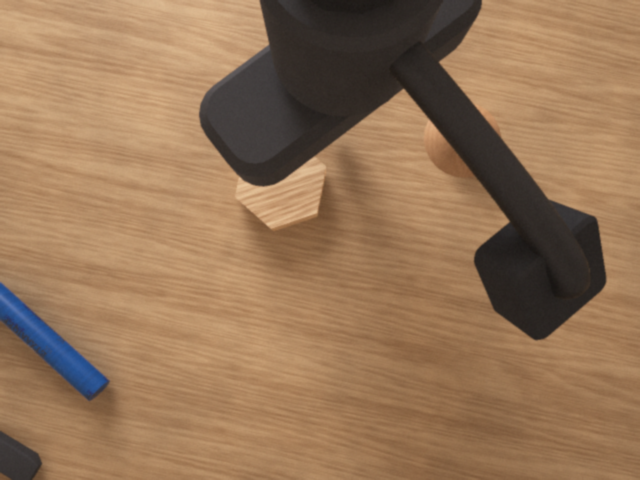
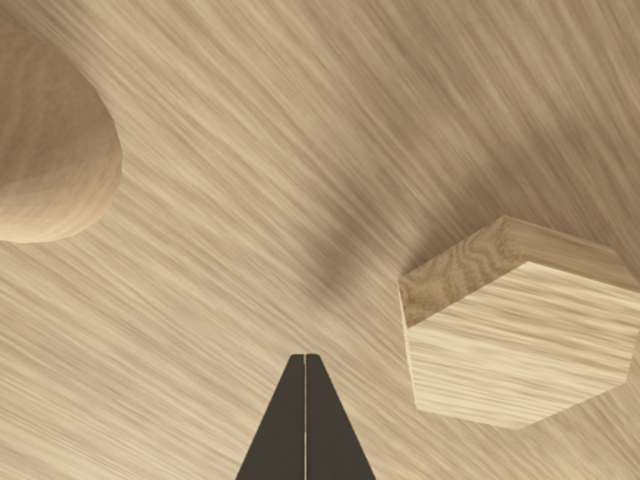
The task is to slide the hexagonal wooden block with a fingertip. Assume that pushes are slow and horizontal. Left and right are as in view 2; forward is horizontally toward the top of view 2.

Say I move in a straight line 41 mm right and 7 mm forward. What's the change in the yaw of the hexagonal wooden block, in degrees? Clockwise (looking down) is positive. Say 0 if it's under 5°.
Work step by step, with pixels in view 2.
The push goes from [305, 358] to [460, 337].
In view 2, it goes mostly right.
The center of mass is at [511, 331].
The push's line passes through the center of mass.
Pushing right, through the center of mass, slides it with almost no turn.
Answer: 0

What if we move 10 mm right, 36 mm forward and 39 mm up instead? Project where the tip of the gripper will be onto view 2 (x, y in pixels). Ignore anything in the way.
[362, 393]
